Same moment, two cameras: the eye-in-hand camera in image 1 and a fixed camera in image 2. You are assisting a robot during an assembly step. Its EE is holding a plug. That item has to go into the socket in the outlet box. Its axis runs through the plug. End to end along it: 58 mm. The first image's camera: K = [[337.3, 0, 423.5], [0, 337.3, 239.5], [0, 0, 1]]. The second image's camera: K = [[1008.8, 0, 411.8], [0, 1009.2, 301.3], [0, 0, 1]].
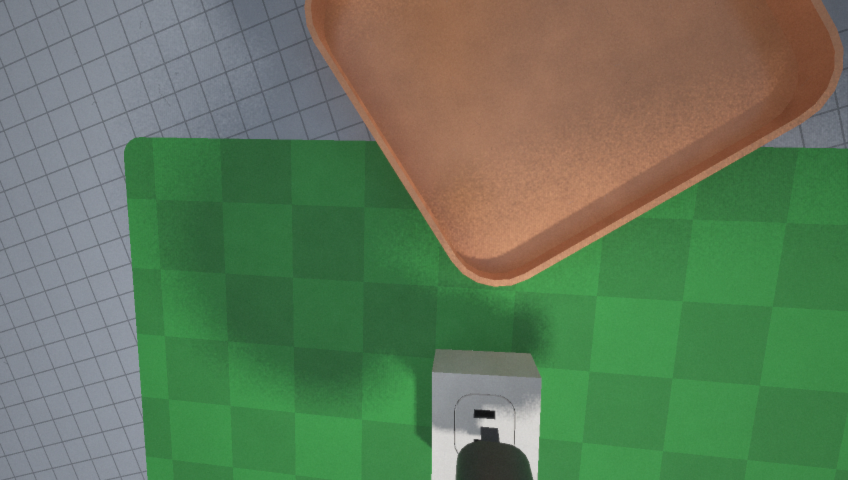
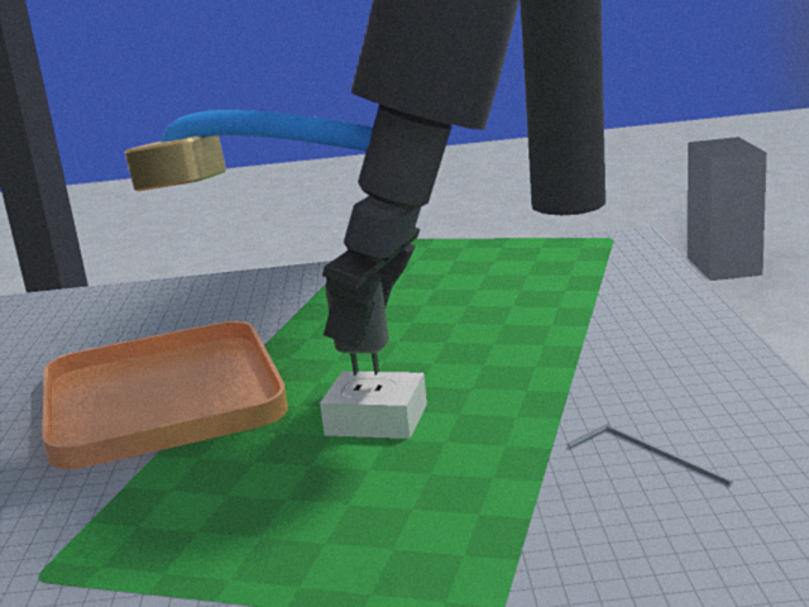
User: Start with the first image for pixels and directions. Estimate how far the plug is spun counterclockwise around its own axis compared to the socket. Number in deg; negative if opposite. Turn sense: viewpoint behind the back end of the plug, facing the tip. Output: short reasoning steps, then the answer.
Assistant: Across its tip, its midline runs from (480, 443) to (497, 445)
Matched to the socket, that would run from (480, 443) to (497, 445)
So it's rolled about 0°
So: 0
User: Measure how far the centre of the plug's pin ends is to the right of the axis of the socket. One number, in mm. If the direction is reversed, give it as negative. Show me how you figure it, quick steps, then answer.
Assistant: Tip at (488, 444), socket at (484, 429)
Gap along the axis ≈ 8.7 mm
Pushed straight in, it lands at (487, 428)
Its miss has a component of 2.8 px right
Scale that way ≈ 2.55 px/mm
Offset = 2.8 / 2.55 = 1.1 mm
So: 1.1
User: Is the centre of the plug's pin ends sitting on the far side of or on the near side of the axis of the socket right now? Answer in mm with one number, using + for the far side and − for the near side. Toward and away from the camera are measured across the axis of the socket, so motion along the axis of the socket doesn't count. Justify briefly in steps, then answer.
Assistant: The first image: tip at (488, 444), socket at (484, 429)
The second image: tip at (366, 373), socket at (368, 387)
Let g be the gap along the axis, d the offset away from the first image's camera, and s the offset to the right in the first image
s ≈ 1.1 mm
In the first image it looks 5.1 mm out along the axis: 0.59 g + 0.81 d = 5.1
In the second image it looks 8.3 mm out along the axis: 0.9 g - 0.09 d + 0.42 s = 8.3
Solving: g = 8.7 mm, d = 0.0 mm
So: 0.0
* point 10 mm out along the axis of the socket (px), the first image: (486, 447)
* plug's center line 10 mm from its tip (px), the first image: (490, 464)
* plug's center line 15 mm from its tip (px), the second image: (363, 350)
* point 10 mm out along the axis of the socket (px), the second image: (366, 372)
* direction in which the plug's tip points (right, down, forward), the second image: [0.12, 0.92, 0.37]
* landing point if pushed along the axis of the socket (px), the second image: (368, 386)
